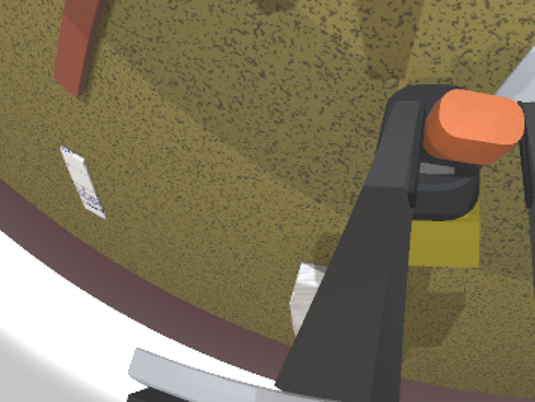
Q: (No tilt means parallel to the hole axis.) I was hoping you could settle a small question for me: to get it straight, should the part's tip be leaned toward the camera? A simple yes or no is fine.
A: Yes

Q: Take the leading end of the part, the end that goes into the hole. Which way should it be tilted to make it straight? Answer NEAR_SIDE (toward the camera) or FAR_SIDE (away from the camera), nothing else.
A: NEAR_SIDE

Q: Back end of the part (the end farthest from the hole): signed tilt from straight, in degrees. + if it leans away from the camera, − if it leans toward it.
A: -28°

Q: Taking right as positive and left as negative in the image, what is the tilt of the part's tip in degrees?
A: -13°

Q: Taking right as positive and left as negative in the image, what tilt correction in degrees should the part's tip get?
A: 13°

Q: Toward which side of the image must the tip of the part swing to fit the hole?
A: Right

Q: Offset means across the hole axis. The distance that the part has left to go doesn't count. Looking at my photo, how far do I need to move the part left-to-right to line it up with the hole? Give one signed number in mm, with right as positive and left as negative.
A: -7.5 mm

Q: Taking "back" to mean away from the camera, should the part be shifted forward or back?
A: back

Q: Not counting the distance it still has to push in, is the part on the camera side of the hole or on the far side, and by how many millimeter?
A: On the camera side, 5.1 mm.
